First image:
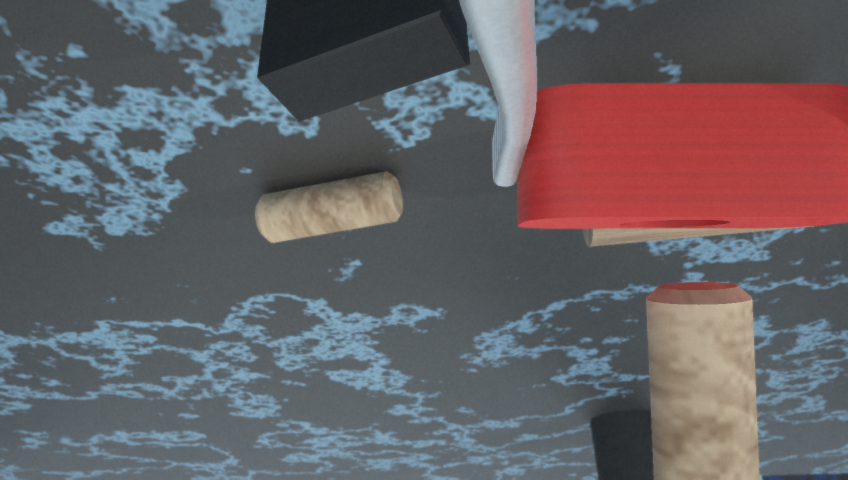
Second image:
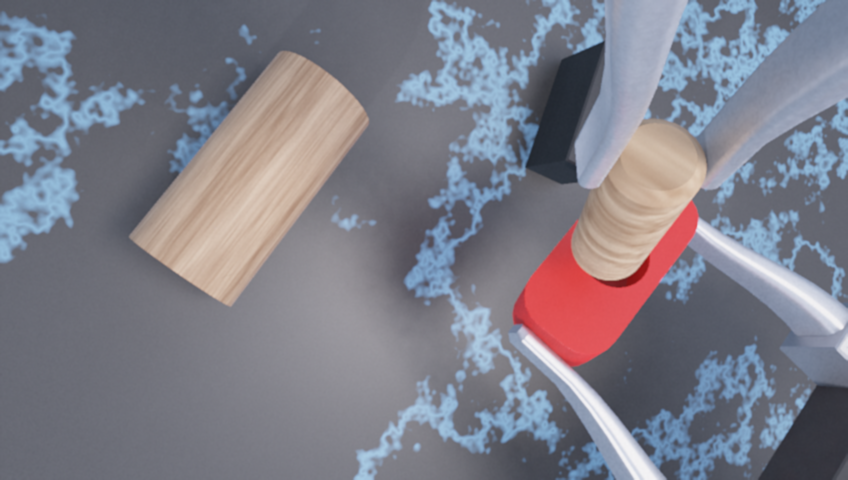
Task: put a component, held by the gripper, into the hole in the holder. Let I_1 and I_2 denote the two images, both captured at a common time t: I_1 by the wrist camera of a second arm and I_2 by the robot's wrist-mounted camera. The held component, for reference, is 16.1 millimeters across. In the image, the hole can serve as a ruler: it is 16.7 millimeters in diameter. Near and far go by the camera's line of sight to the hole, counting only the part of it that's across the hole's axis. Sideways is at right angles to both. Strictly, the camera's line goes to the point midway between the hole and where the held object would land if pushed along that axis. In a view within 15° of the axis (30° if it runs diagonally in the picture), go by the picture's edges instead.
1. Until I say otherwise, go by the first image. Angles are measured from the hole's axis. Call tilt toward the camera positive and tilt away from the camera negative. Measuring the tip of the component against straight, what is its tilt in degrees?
+5°

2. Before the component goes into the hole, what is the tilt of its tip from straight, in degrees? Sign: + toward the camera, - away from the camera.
+5°

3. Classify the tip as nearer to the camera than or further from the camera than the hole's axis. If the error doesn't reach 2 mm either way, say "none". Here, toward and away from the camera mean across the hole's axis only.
Further

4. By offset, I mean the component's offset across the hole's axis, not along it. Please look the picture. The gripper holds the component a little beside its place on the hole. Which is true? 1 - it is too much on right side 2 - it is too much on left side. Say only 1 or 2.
1

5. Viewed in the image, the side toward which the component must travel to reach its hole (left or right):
Left

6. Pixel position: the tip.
(697, 285)

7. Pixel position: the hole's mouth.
(673, 223)

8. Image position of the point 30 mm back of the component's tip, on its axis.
(704, 467)

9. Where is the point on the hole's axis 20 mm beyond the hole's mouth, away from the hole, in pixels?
(676, 349)

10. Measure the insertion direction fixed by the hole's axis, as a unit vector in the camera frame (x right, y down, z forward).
[0.00, -1.00, 0.05]

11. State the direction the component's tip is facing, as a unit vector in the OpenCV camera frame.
[-0.05, -1.00, -0.02]

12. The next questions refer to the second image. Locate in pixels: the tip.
(606, 248)

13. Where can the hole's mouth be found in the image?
(615, 254)

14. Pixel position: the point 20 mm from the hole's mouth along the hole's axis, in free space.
(642, 225)

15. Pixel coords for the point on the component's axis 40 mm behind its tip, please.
(649, 172)

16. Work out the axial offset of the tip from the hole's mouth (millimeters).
10.0 mm

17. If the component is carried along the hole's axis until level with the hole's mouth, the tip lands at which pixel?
(594, 261)

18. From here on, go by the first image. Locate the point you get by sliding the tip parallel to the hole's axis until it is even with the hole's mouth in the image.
(695, 224)
